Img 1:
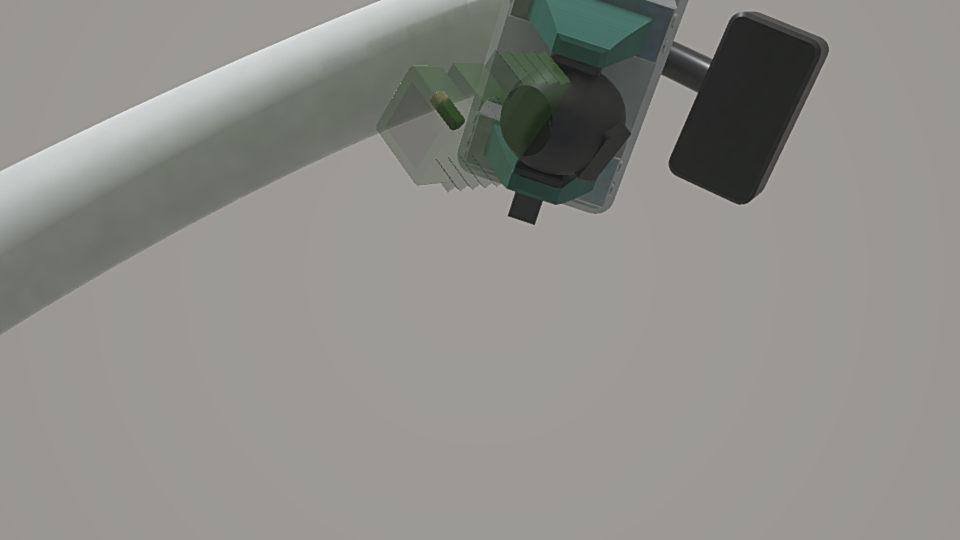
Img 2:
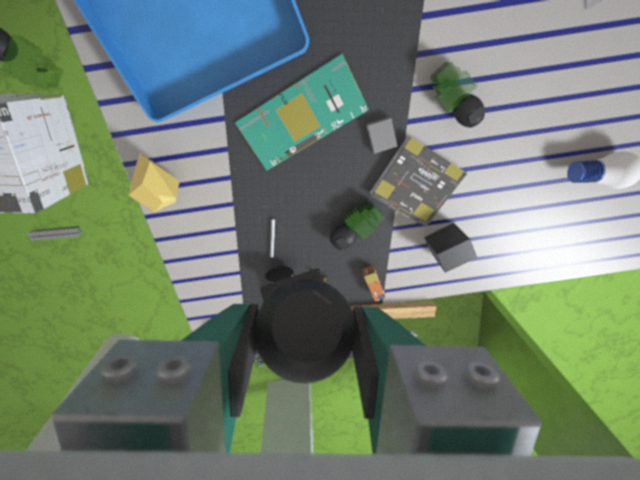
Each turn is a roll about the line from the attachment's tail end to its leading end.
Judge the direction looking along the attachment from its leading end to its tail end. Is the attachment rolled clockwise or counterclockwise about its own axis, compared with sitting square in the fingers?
Clockwise
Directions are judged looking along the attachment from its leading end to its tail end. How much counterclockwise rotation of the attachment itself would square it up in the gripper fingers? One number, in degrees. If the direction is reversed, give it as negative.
21
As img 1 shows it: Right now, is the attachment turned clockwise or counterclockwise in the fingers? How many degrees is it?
21 degrees clockwise
